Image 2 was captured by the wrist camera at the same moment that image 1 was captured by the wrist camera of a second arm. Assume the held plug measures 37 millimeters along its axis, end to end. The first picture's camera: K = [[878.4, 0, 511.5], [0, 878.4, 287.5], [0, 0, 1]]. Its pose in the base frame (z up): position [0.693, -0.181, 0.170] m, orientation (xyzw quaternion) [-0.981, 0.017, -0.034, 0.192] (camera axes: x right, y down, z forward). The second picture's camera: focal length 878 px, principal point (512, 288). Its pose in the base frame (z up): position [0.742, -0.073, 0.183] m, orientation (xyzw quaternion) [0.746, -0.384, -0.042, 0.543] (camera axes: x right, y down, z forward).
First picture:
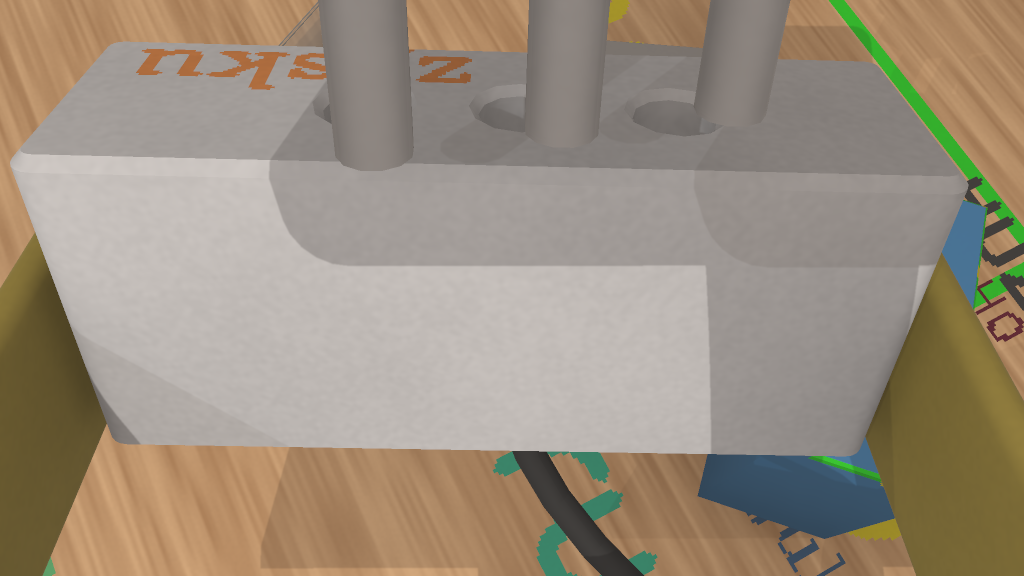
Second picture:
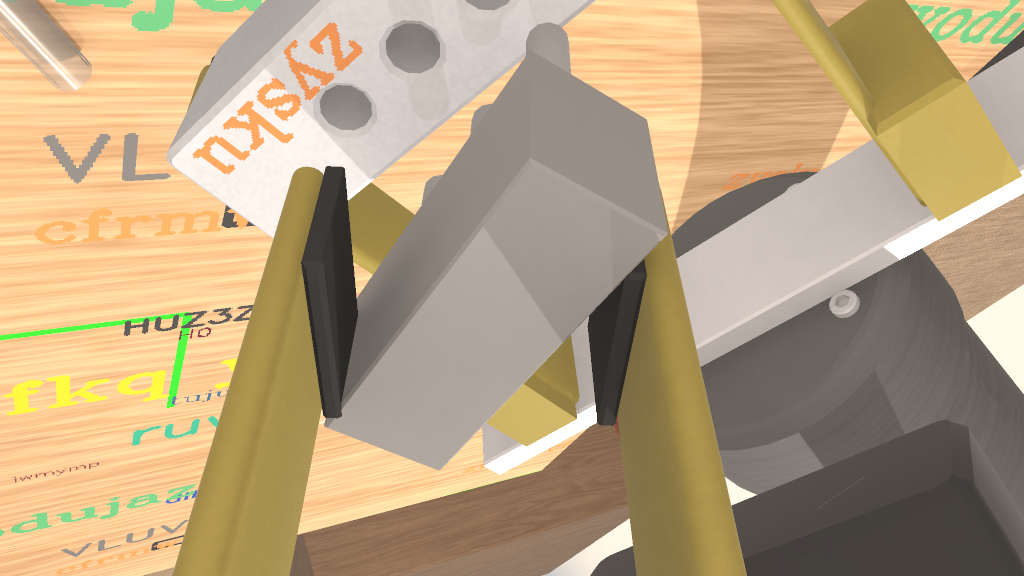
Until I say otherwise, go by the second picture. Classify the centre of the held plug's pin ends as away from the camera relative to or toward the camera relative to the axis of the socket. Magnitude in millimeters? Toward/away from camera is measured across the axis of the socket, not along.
6 mm away
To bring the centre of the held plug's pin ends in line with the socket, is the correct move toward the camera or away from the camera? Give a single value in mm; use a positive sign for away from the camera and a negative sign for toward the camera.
-6
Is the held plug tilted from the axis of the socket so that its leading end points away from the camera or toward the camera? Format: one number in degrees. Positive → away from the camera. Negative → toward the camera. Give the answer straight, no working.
+0.7
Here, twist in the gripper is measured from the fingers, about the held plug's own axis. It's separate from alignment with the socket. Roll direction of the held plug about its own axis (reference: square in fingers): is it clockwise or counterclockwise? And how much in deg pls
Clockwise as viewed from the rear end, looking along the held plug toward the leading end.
29.1° clockwise
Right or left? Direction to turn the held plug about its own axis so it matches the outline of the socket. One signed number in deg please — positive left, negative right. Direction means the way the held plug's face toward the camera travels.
-16.1
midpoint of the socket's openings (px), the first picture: (521, 107)
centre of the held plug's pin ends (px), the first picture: (561, 130)
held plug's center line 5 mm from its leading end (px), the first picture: (565, 56)
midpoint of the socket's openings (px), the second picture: (412, 51)
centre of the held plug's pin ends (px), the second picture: (491, 121)
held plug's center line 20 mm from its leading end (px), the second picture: (485, 223)
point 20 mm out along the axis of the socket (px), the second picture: (397, 147)
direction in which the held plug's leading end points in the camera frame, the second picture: [0.02, -0.67, 0.75]
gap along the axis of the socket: 4 mm
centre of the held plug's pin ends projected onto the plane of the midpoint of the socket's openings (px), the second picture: (492, 103)
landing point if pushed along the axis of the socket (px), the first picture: (557, 185)
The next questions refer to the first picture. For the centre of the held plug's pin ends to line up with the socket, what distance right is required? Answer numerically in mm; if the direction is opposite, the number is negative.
-3
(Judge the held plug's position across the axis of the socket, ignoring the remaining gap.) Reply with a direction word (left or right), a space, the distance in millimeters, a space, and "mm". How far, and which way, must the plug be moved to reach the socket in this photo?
left 3 mm
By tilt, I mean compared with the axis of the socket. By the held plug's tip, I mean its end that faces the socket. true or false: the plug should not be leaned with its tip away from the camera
false
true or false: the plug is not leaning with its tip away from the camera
true
